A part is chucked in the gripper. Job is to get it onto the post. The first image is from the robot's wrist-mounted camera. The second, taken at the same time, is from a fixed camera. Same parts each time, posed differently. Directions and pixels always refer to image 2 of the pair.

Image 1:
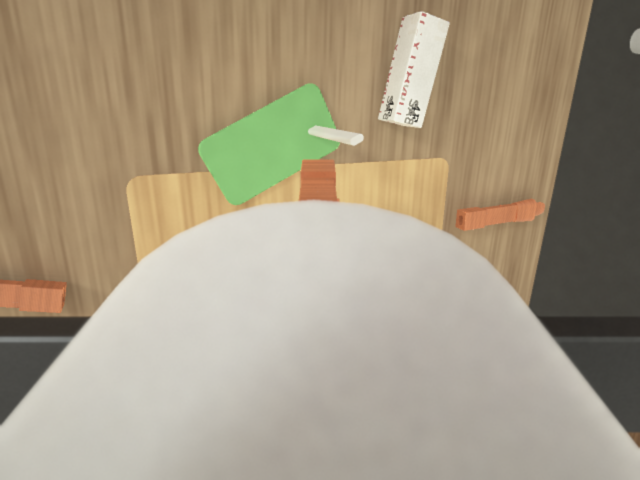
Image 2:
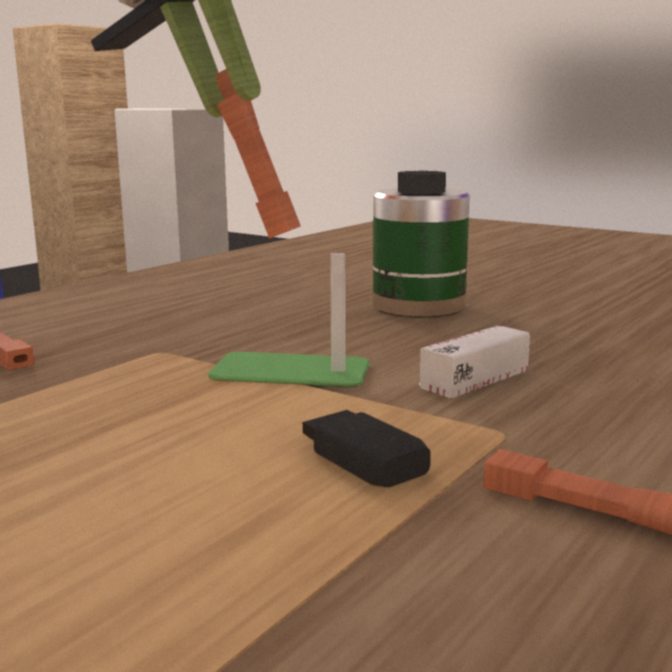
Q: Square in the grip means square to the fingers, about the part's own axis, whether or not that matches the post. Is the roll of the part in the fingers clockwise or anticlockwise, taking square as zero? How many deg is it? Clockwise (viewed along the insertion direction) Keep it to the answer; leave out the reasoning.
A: 0 deg
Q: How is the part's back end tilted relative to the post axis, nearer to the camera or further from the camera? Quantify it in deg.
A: further, 7 deg
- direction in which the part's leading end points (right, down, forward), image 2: [0.36, 0.92, 0.15]

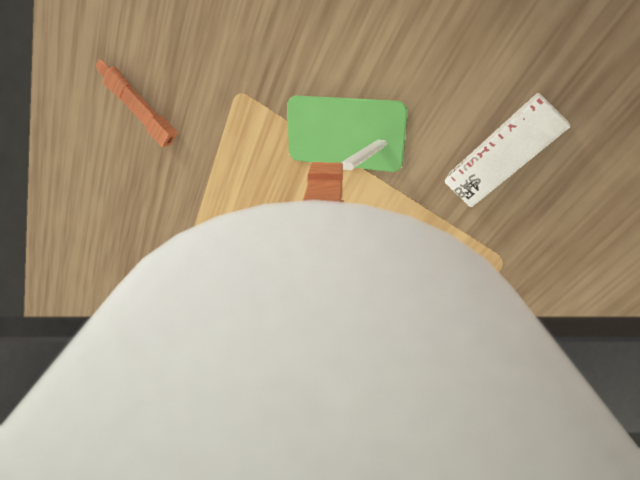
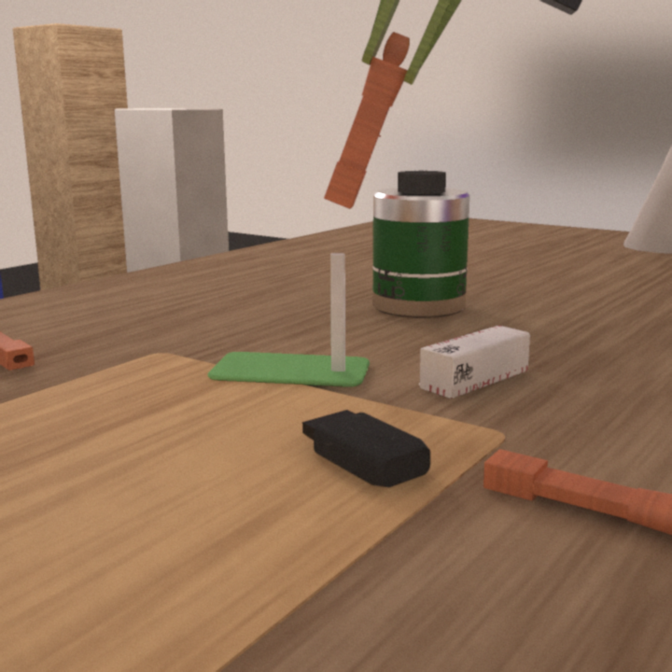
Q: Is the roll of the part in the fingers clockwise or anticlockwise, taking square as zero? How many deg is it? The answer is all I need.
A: 0 deg
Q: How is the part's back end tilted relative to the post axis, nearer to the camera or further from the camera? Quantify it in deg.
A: nearer, 3 deg
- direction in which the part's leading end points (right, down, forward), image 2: [-0.35, 0.88, 0.31]

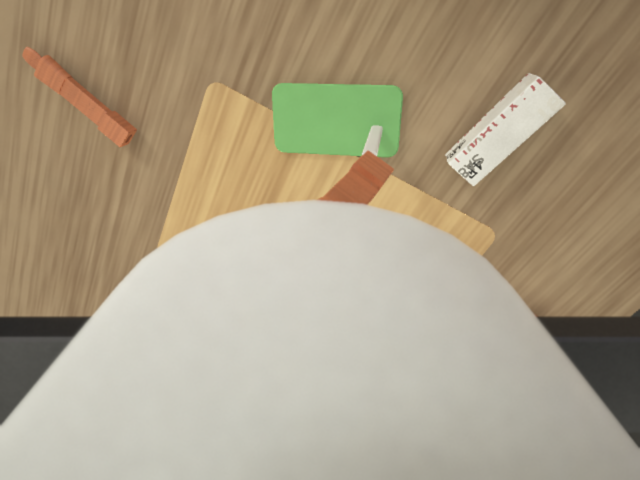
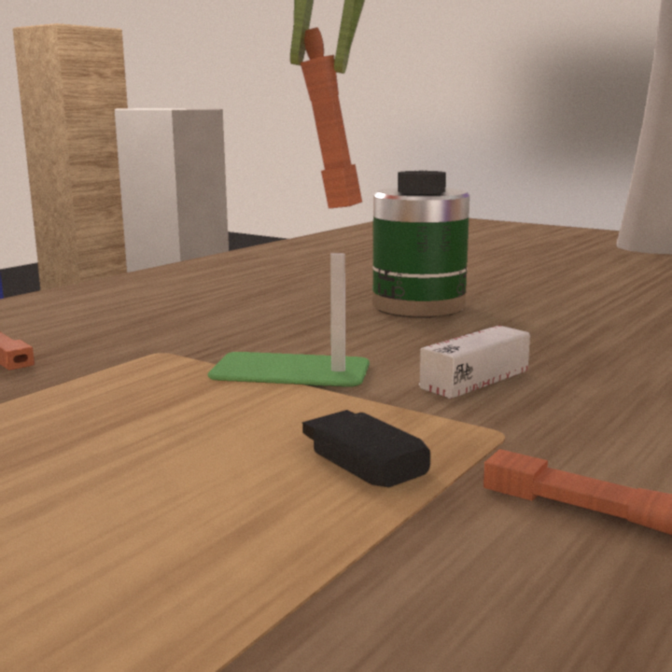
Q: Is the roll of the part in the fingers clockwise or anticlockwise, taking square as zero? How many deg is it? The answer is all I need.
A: clockwise, 30 deg
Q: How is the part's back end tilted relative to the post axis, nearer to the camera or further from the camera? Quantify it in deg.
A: further, 1 deg
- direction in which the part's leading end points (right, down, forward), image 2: [0.19, 0.95, 0.26]

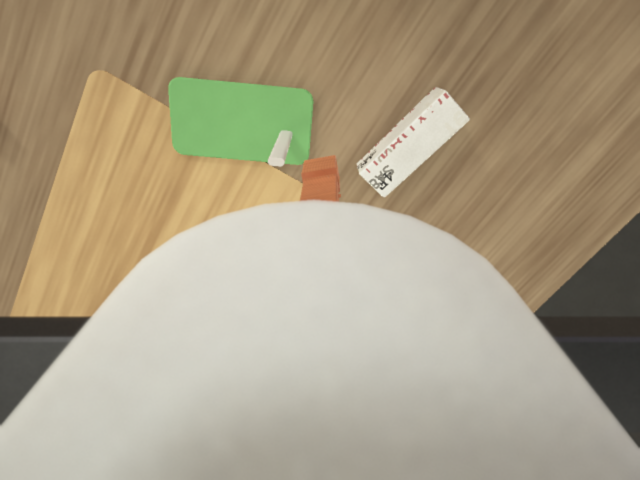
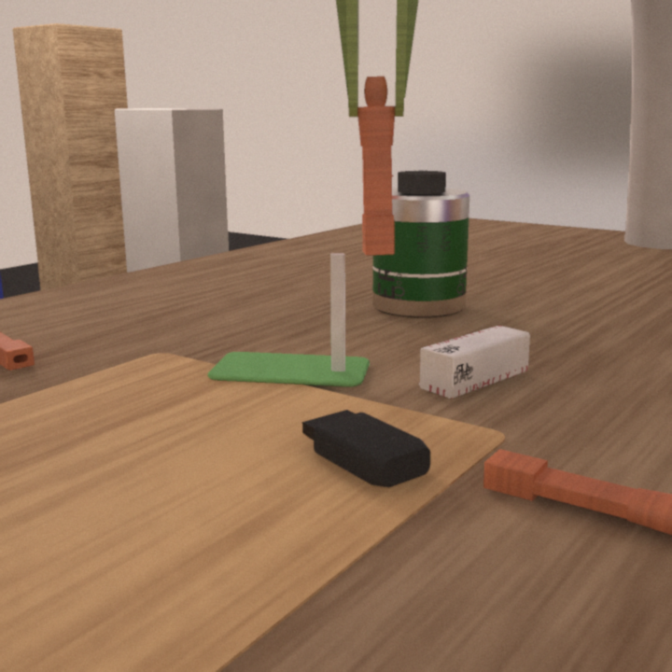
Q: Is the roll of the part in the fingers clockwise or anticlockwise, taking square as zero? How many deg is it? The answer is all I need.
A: anticlockwise, 11 deg
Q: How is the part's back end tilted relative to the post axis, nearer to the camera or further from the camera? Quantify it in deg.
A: nearer, 1 deg
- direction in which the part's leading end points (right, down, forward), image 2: [0.03, 0.96, 0.29]
